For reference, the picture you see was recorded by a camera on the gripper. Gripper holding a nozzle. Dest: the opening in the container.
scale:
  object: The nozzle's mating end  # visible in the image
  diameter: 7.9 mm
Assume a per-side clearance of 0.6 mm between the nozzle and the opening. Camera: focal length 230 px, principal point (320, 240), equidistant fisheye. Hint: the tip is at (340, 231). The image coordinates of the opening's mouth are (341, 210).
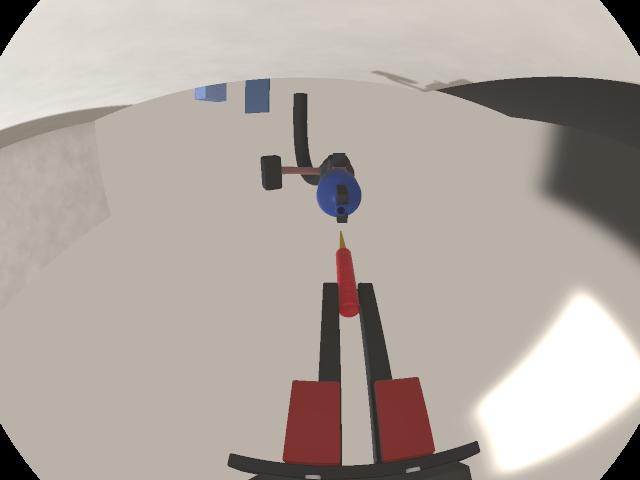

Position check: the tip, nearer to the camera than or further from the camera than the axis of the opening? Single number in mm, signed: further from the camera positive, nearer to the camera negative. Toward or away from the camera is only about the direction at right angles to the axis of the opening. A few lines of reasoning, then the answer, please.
Tip at (340, 231), opening at (341, 210)
Gap along the axis ≈ 6.3 mm
Pushed straight in, it lands at (340, 229)
Its miss has a component of 18.1 px further from the camera
Scale that way ≈ 0.86 px/mm
Offset = 18.1 / 0.86 = 21.0 mm
Answer: 21.0

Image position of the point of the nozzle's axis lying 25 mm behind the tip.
(342, 242)

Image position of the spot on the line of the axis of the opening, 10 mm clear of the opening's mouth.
(341, 214)

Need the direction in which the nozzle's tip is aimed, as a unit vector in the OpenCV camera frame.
[0.03, -0.46, 0.89]

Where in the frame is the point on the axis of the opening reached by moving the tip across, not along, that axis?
(341, 212)
